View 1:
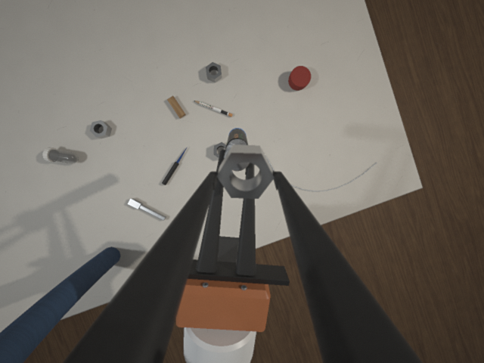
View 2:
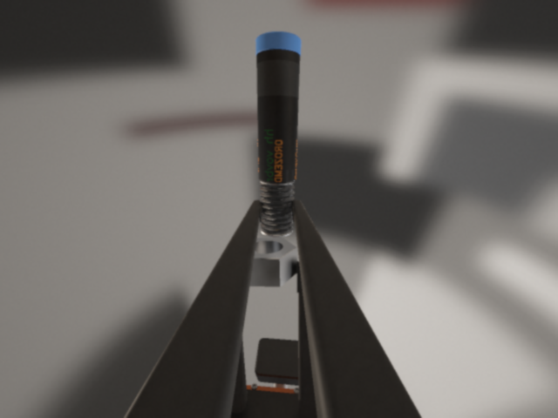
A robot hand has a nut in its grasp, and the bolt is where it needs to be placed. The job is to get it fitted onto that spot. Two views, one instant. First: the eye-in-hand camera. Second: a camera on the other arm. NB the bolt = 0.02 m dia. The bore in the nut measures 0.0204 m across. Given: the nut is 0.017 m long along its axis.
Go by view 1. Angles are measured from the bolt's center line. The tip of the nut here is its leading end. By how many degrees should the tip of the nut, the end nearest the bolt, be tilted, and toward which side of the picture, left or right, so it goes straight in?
3° to the left
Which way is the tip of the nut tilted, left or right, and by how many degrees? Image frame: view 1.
Right, 3 degrees
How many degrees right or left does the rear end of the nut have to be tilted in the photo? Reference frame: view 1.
3° right.
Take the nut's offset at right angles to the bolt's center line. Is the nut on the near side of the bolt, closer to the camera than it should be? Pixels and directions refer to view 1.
No
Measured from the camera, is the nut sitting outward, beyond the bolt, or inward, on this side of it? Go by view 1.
Outward
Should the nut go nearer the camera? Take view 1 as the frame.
Yes
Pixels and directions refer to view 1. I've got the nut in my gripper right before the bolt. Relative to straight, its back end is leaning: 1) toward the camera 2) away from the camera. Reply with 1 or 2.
2
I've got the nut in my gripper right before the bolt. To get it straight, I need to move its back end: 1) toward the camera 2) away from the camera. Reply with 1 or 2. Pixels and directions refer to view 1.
1
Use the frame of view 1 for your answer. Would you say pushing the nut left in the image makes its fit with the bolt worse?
No
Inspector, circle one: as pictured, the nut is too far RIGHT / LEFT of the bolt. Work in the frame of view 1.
Right
